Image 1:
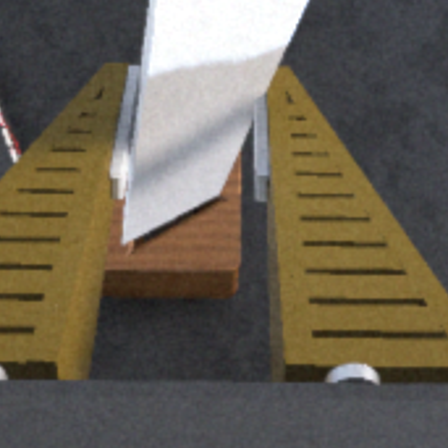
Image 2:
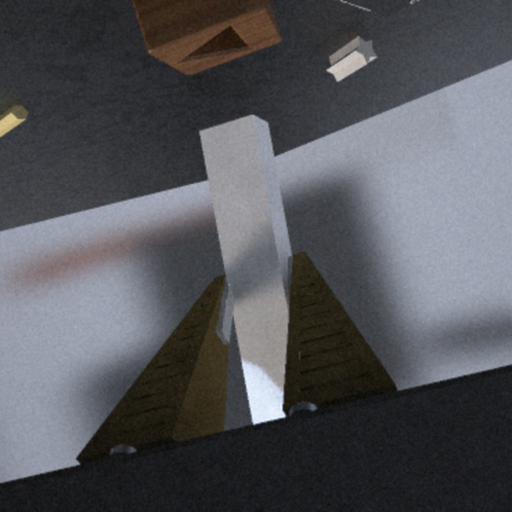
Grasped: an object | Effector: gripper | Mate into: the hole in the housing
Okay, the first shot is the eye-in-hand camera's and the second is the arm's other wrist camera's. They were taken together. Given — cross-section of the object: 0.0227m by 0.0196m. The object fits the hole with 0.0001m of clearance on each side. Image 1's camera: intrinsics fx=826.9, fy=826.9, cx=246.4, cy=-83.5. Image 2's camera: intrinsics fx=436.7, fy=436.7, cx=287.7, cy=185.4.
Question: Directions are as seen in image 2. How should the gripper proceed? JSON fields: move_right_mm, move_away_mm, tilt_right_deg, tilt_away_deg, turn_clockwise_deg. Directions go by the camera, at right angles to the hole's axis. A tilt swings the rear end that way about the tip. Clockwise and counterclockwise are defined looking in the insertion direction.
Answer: {"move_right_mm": 1.5, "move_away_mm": 5.4, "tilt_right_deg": 7, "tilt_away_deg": -2, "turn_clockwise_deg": 0}
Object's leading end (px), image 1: (158, 190)
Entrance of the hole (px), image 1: (164, 198)
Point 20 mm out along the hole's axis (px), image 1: (159, 172)
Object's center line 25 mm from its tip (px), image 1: (167, 149)
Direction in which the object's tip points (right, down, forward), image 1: [-0.16, 0.57, 0.81]
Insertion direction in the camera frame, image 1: [-0.03, 0.57, 0.82]
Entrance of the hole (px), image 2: (221, 46)
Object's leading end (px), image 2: (240, 123)
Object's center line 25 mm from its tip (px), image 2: (254, 203)
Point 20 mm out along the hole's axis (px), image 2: (239, 106)
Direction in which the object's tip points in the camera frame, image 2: [-0.18, -0.98, -0.02]
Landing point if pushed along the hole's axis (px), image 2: (214, 41)
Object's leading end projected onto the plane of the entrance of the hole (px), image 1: (164, 222)
